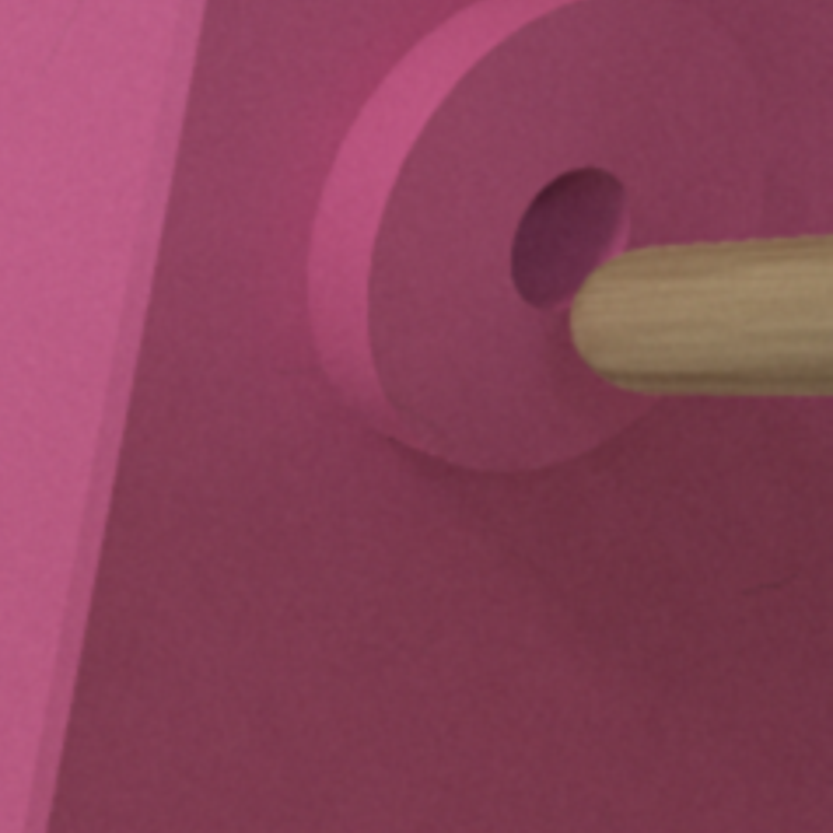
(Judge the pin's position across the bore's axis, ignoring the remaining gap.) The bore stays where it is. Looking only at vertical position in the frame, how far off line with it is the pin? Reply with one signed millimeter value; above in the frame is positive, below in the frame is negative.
-2.3 mm
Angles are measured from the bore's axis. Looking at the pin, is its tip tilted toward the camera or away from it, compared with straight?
away
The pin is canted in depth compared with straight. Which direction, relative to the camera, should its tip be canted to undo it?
Toward the camera
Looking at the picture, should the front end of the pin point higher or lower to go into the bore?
higher
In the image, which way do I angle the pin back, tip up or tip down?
Tip up
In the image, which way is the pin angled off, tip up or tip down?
Tip down
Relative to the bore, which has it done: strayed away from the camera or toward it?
away
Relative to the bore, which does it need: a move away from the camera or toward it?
toward
